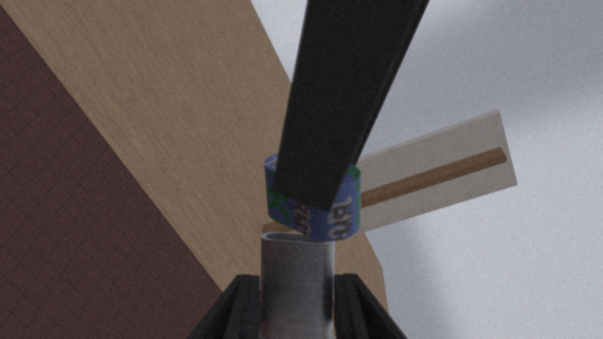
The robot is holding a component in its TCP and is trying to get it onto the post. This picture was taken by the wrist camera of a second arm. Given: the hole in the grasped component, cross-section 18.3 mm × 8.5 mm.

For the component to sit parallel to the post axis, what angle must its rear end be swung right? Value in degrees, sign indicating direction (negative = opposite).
3

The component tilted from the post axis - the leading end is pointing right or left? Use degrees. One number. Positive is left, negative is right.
-3

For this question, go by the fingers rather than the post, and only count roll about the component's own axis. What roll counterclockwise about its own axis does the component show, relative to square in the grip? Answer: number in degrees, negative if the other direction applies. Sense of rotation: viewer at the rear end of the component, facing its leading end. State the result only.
-31

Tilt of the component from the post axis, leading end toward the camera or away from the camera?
Away

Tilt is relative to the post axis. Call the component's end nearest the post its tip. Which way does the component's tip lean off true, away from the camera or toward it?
Away

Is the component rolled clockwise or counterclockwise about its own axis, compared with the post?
Clockwise

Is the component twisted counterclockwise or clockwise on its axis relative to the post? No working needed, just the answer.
Clockwise

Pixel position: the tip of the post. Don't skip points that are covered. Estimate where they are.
(297,237)

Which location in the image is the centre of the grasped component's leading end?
(312,218)

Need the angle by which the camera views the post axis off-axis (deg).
74

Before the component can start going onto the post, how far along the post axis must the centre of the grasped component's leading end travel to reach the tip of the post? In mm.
4.7 mm

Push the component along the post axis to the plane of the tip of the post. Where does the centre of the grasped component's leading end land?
(311,239)

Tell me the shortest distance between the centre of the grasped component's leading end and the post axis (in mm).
3.4
